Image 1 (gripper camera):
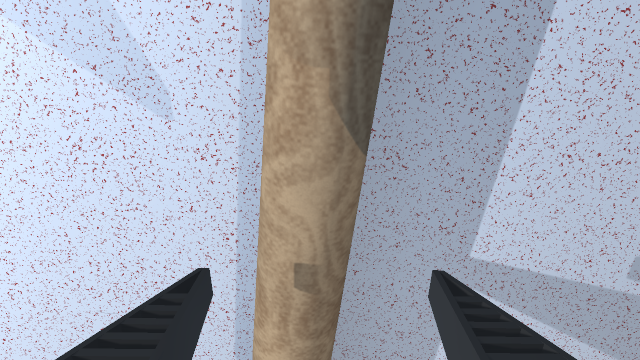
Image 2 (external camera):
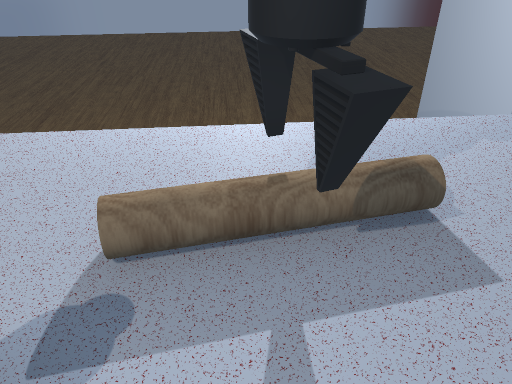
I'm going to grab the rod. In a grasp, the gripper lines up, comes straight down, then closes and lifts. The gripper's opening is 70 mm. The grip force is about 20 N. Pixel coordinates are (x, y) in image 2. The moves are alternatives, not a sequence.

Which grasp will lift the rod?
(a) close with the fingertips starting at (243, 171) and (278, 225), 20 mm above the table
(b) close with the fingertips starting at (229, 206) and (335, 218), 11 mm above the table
(a)

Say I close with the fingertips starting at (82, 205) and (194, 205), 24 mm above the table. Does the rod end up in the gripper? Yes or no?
No

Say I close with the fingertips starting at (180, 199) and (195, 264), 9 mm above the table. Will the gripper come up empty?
No.

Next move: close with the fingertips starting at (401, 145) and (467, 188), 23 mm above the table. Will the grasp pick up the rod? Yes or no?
No

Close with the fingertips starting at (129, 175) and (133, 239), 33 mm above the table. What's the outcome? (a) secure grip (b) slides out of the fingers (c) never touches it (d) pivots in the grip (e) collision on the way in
b

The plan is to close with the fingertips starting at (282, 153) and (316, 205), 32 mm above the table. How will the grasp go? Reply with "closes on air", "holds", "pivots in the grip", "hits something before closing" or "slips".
slips
